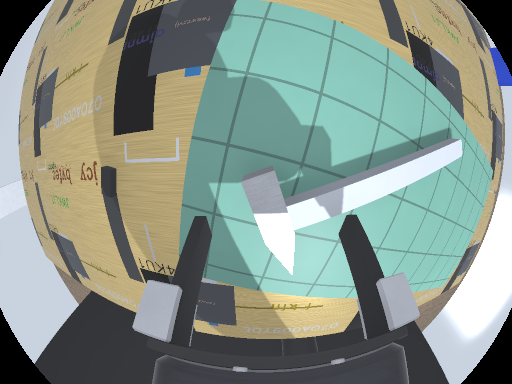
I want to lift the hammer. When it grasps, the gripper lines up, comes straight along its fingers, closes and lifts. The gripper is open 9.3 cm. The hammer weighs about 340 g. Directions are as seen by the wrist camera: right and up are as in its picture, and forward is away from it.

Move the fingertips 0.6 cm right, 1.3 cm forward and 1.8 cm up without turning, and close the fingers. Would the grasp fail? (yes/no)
yes

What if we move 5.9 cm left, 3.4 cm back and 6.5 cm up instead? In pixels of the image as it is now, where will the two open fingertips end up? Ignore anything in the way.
(115, 127) and (260, 105)

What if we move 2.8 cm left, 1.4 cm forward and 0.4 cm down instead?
(181, 226) and (300, 227)

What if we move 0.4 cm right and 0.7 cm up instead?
(215, 216) and (347, 214)

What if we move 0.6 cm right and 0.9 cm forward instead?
(220, 224) and (343, 222)

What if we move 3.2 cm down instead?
(211, 268) and (338, 265)

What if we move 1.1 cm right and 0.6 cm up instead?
(225, 217) and (355, 214)
